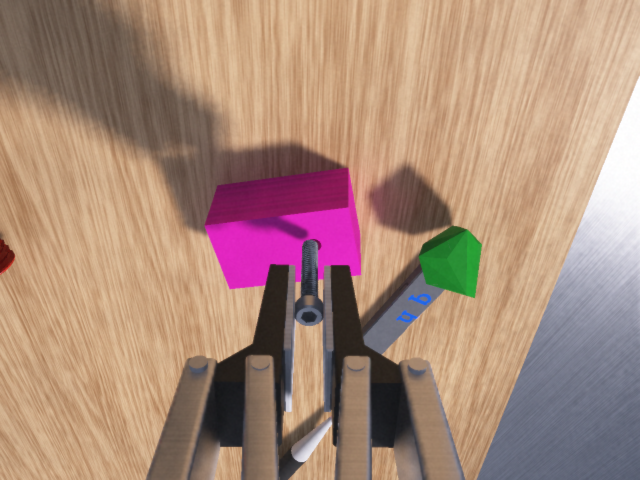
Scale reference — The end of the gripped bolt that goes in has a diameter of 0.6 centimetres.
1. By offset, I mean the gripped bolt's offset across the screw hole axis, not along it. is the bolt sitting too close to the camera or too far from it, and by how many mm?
too close to the camera, 3.5 mm
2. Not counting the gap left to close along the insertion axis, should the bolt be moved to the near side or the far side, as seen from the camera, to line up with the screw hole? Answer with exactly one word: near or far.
far
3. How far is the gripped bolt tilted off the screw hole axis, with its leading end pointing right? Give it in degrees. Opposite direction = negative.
-2.4
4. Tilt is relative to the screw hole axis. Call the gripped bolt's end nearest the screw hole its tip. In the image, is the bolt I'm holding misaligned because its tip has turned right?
No
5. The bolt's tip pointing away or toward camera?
away
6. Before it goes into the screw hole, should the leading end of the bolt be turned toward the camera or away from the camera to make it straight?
toward
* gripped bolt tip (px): (310, 245)
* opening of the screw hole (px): (313, 245)
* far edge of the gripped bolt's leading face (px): (309, 251)
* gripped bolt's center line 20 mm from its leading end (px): (309, 280)
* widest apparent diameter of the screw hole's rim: 17 px
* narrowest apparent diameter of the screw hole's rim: 13 px
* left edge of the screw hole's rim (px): (304, 244)
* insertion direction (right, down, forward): [0.04, -0.63, 0.78]
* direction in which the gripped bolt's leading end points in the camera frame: [-0.01, -0.58, 0.81]
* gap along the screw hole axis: 4.3 mm
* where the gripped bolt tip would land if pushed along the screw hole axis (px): (310, 238)
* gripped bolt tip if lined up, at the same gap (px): (312, 252)
